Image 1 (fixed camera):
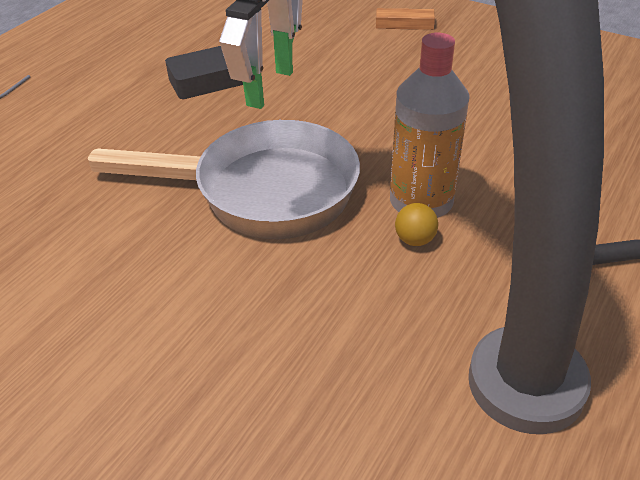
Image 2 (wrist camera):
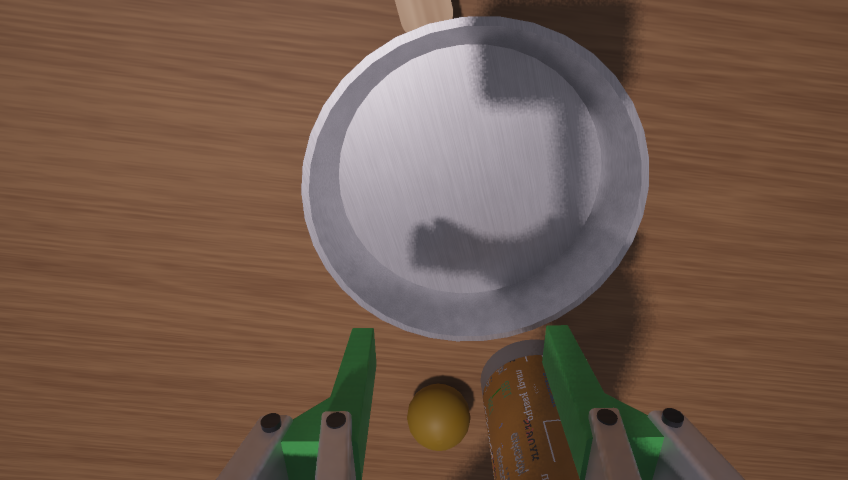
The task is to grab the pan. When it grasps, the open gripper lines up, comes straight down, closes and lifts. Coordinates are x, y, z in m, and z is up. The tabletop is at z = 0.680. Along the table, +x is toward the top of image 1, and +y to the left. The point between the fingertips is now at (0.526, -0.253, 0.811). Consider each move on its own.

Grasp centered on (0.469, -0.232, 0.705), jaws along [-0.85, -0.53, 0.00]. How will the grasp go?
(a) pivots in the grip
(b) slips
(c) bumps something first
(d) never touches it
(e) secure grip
a

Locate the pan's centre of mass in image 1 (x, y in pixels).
(270, 182)

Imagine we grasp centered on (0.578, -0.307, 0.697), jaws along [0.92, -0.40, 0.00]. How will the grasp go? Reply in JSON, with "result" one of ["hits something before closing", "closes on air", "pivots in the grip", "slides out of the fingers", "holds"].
{"result": "pivots in the grip"}
